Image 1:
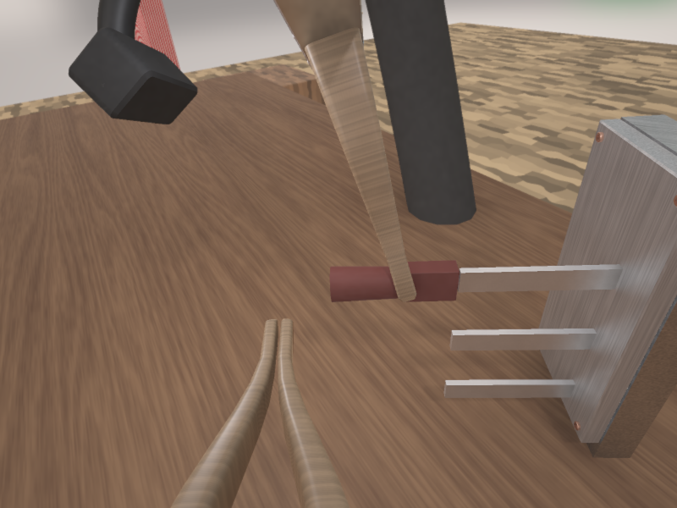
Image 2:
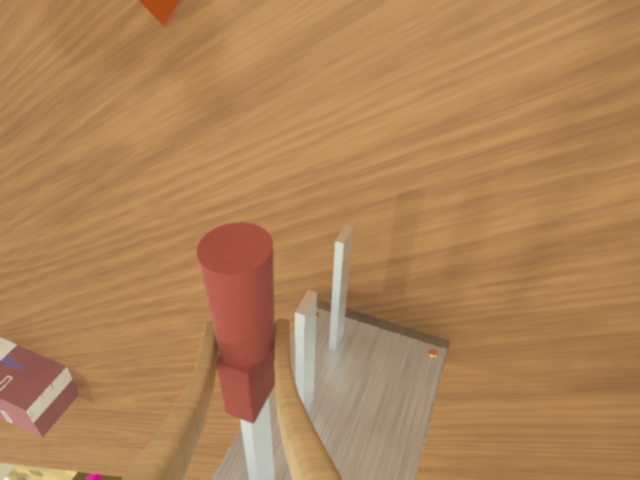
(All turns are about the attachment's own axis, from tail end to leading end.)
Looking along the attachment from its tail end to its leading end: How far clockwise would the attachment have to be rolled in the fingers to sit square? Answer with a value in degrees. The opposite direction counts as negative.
-25.1
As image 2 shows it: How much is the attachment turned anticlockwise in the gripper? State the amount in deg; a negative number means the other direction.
-25.1
